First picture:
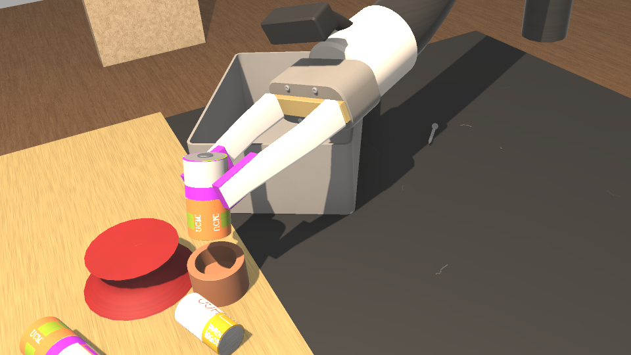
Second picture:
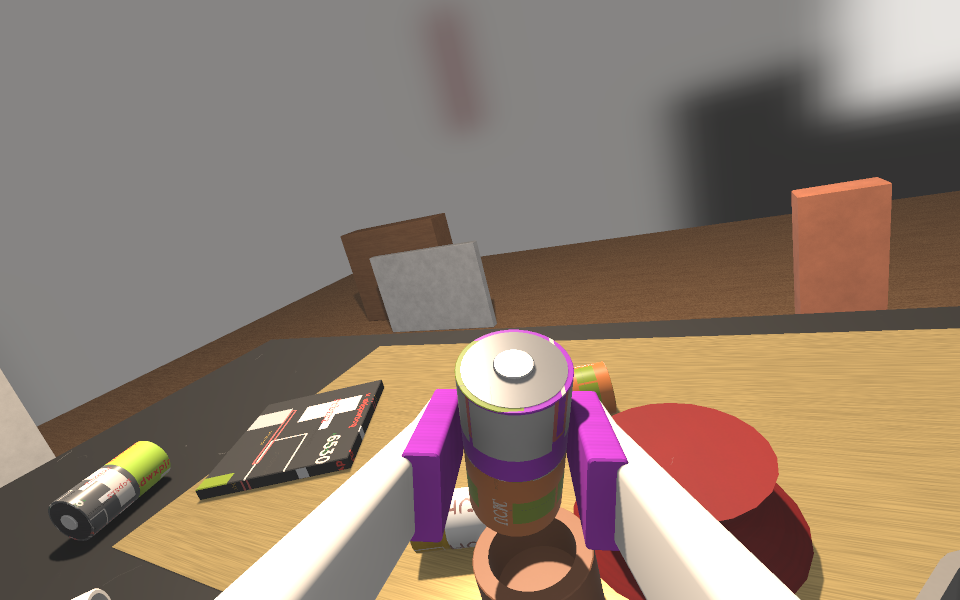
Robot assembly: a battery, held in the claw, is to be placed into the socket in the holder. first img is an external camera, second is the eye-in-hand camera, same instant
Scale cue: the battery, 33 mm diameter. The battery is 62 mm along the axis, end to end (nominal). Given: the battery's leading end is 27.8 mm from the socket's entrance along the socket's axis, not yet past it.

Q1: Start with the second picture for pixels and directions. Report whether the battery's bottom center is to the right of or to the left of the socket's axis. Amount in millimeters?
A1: 0.3 mm left
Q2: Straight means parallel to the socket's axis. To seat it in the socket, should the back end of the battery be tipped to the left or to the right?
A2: left
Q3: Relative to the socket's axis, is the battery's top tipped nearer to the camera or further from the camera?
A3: nearer
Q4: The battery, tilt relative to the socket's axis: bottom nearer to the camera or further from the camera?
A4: further
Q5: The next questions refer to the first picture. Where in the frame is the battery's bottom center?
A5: [210, 233]
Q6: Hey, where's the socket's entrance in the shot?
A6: [215, 259]
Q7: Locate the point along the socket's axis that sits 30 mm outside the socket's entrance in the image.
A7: [209, 231]
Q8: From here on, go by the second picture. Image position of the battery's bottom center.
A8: [515, 490]
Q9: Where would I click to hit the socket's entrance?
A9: [531, 549]
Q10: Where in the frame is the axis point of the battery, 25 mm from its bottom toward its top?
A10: [514, 446]
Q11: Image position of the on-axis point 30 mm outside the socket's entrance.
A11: [514, 485]
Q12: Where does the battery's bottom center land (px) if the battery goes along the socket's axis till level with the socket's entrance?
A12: [530, 549]
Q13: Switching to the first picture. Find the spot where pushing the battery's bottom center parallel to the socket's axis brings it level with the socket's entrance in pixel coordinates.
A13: [216, 260]
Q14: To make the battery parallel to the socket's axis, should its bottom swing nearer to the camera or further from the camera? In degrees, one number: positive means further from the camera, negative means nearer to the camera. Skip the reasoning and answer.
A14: 19
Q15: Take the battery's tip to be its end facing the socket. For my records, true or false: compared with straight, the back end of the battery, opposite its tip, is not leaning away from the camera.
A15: False
